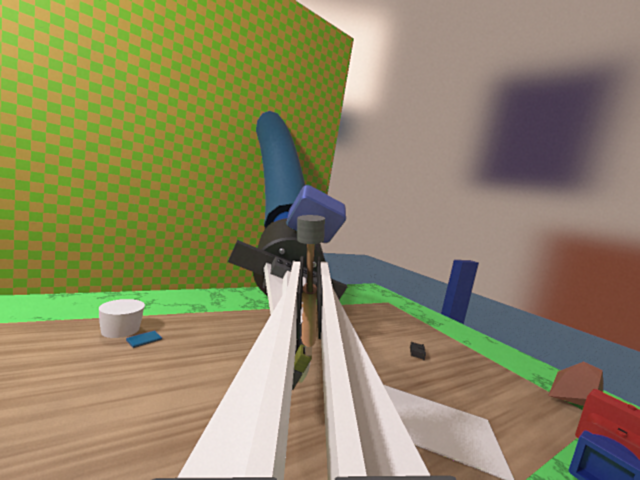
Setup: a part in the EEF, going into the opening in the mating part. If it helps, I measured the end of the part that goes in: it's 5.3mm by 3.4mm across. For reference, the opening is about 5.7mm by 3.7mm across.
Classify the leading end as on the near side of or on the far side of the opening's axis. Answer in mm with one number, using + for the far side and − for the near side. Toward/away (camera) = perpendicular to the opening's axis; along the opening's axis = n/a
-3.6

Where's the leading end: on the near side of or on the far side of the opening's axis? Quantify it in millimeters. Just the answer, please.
3.6 mm to the near side

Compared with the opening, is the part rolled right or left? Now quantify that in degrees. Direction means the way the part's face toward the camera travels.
Hard to tell from this view: probably between 8° left and 34° right. I'd look again from closer, or from another side.

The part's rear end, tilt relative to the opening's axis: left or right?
left

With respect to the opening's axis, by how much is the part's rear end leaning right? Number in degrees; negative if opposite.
-24

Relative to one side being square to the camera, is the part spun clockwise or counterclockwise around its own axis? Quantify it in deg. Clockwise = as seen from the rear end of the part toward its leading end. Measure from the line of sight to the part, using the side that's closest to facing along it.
Hard to tell from this view: probably between 16° clockwise and 26° counterclockwise. I'd look again from closer, or from another side.

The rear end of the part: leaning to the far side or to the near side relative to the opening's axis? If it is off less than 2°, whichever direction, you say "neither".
near side

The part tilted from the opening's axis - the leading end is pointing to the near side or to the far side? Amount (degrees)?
11° to the far side

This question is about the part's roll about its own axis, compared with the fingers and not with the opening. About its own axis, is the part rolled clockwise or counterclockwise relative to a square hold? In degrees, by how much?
Can't tell exactly from this view: somewhere between 24° clockwise and 18° counterclockwise. I'd look again from closer, or from another side.

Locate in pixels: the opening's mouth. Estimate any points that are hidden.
(306, 351)

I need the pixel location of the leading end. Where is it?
(308, 352)

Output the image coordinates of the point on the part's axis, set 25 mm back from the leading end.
(309, 311)

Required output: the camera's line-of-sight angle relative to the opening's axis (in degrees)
57

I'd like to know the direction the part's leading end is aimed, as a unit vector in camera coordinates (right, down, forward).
[-0.03, 0.96, 0.29]

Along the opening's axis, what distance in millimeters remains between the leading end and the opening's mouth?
2.7 mm

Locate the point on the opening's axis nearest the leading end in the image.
(308, 347)

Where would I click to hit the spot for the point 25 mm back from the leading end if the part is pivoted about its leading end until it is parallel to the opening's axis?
(330, 314)
